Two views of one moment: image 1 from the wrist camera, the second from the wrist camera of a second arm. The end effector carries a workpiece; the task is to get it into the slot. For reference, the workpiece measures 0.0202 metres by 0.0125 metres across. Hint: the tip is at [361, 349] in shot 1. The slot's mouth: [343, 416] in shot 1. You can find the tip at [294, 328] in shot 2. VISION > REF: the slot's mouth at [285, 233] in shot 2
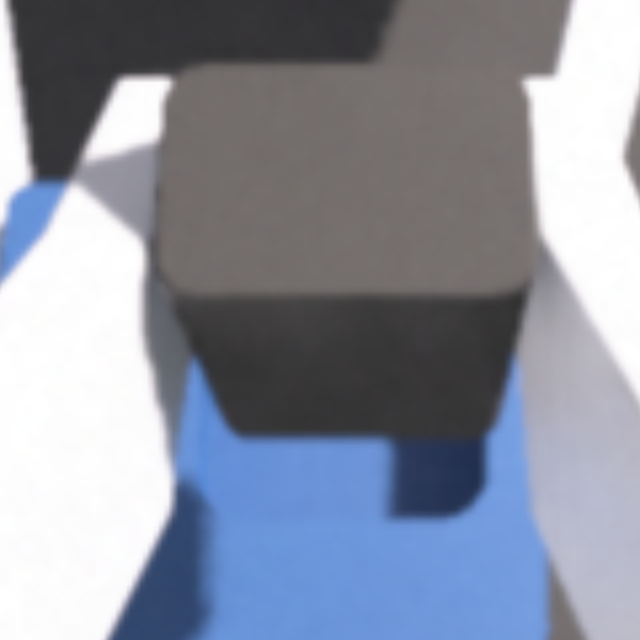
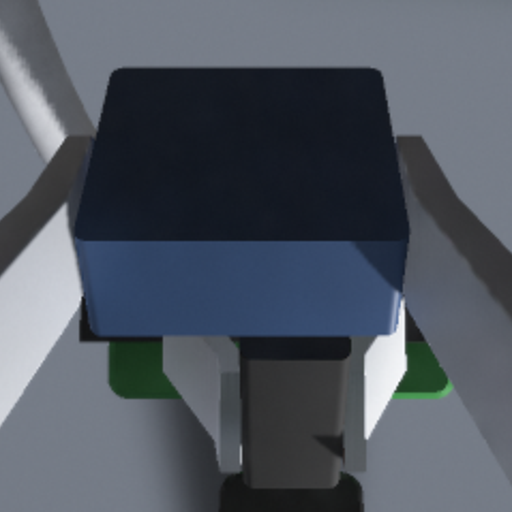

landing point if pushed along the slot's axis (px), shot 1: [366, 422]
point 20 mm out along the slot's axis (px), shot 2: [284, 310]
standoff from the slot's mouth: 25.9 mm

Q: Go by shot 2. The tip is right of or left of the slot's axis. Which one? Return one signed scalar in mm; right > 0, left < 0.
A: +1.9
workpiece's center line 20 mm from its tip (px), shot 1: [355, 288]
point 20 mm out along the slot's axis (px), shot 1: [336, 361]
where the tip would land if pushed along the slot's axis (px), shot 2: [297, 231]

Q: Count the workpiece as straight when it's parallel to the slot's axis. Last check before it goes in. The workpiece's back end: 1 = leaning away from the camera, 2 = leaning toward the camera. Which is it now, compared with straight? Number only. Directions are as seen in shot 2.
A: 1

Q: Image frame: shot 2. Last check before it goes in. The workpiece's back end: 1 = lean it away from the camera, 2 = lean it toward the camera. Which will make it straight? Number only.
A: 2

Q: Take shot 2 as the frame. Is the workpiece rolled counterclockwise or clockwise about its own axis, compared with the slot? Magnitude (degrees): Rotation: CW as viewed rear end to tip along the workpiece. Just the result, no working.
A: 0°

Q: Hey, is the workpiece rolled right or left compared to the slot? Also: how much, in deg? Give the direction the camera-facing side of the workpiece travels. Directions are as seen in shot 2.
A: 0°

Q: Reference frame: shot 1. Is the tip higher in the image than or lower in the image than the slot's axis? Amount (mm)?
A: 0.5 mm lower
